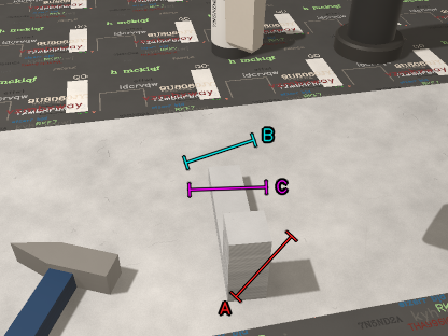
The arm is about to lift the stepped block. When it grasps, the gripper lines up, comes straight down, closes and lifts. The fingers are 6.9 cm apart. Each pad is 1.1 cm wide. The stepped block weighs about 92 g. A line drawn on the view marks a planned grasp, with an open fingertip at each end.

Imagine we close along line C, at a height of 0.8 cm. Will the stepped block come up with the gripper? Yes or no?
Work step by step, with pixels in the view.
Open fingertips: (189, 189) and (266, 187)
Way in: clear.
The fingers overlap it by 0.8 cm from their tips.
Width at the pads: 2.8 cm
Once gripped, the pads press on it head-on.
Weight: about 92 g
Center of mass: (238, 233), 6.7 cm horizontally from the middle of where it's gripped
The pads can hold that.
Answer: Yes
